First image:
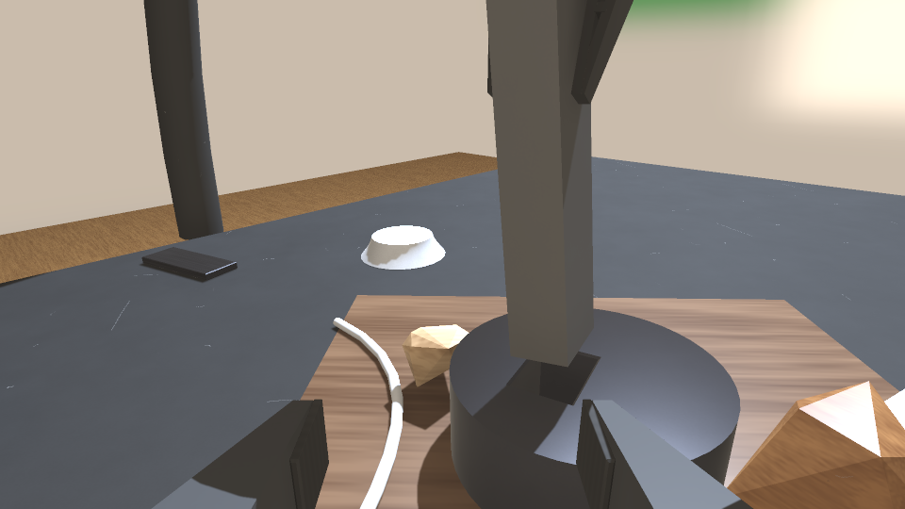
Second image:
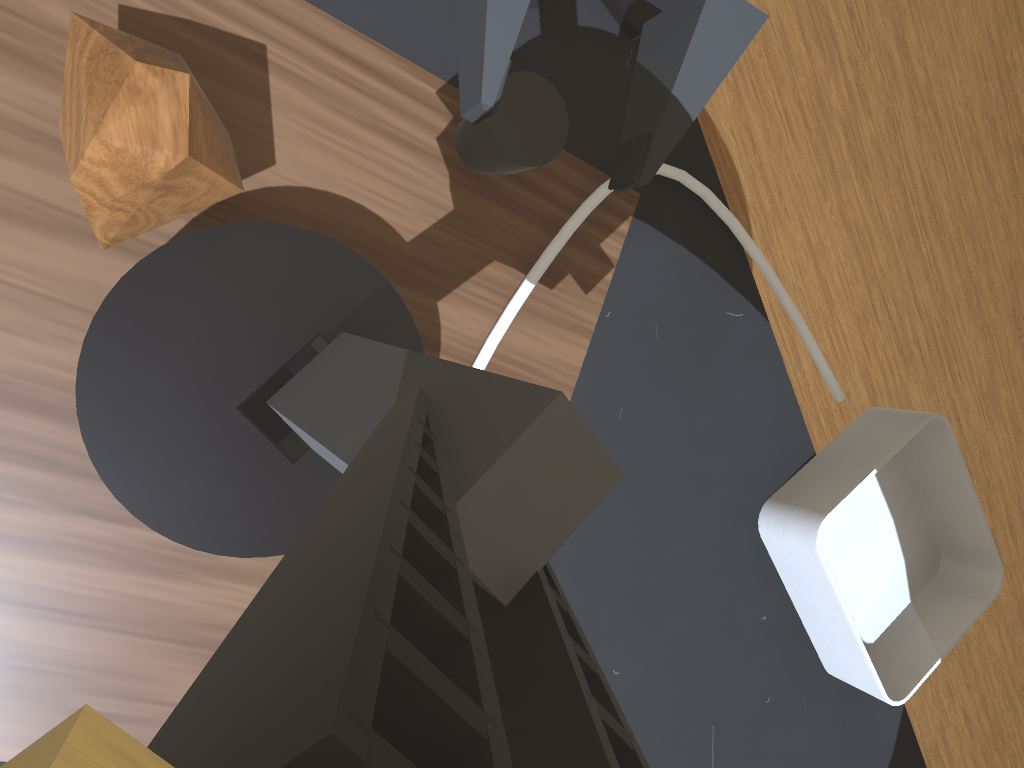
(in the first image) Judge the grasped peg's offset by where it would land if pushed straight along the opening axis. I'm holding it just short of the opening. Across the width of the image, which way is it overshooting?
To the left.
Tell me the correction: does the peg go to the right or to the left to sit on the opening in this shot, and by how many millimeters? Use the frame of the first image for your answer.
To the right, 1 millimeter
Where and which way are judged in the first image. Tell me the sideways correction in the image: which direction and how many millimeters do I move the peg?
Right, 1 mm
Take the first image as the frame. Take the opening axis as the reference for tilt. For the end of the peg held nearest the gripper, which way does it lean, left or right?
left
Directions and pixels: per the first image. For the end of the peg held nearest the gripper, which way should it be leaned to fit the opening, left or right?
right
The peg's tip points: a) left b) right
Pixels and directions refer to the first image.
b
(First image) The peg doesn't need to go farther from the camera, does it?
Yes, it does.
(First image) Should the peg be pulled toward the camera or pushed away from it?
pushed
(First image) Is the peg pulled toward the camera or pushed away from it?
pulled
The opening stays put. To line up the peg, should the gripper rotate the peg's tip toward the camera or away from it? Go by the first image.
Rotate the tip 2° away from the camera.
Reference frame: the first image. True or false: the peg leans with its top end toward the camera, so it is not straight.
False
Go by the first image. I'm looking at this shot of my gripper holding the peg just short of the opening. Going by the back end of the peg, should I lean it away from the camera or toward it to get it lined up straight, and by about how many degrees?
Toward the camera, 2°
